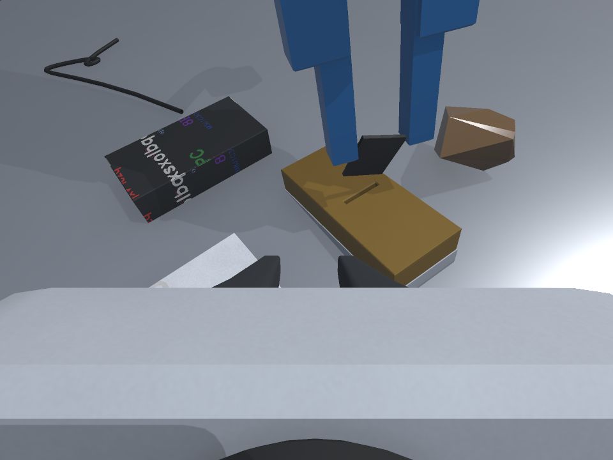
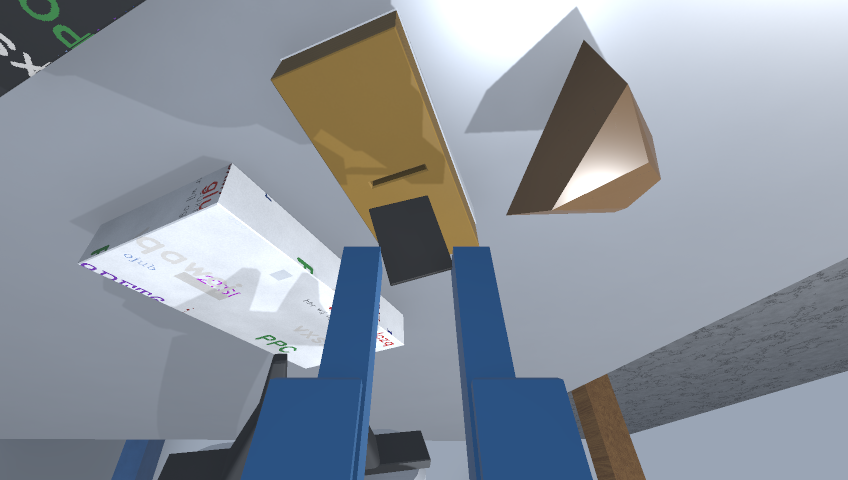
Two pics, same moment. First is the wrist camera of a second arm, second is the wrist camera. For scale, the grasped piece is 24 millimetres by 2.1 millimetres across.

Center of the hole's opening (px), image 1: (361, 192)
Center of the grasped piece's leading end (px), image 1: (362, 173)
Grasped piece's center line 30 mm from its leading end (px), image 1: (383, 138)
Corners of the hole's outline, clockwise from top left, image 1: (343, 201), (375, 182), (378, 184), (346, 203)
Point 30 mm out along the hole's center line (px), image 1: (359, 151)
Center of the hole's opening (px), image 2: (397, 176)
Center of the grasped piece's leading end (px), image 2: (398, 203)
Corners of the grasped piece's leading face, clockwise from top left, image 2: (368, 208), (427, 194), (427, 197), (369, 211)
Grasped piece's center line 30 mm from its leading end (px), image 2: (421, 271)
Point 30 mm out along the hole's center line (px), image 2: (396, 225)
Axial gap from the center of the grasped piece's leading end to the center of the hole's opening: 16 mm
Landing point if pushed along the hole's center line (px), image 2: (399, 179)
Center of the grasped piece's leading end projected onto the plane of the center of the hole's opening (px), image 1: (362, 193)
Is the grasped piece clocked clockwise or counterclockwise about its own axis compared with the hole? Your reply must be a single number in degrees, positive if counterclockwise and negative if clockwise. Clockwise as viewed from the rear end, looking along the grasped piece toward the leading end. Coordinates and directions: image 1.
-21
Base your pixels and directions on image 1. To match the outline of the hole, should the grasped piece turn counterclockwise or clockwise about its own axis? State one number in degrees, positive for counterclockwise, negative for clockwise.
+21
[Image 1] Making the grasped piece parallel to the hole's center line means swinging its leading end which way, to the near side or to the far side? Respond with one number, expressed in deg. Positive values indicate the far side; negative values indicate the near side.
-14
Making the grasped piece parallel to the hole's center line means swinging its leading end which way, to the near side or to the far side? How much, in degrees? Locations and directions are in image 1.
Near side, 14°
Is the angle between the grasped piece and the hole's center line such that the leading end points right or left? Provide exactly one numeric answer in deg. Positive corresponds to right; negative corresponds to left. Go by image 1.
-21
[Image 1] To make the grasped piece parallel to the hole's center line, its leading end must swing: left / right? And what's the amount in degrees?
Right, 21°
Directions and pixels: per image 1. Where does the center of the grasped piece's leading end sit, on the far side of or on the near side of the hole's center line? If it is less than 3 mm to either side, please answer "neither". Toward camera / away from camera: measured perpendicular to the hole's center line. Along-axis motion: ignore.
neither
